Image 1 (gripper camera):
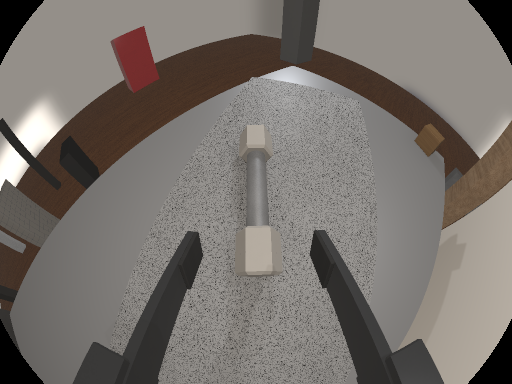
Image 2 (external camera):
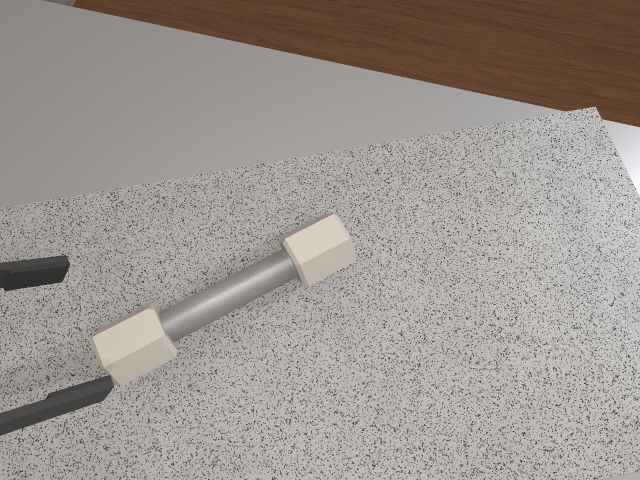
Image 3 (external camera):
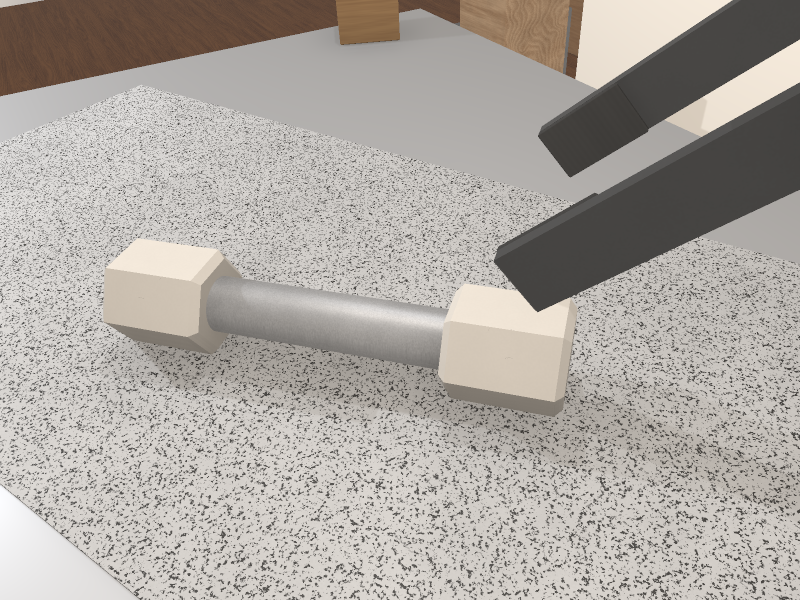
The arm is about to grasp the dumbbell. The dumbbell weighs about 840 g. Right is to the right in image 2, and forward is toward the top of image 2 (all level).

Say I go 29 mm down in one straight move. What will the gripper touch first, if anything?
Nothing
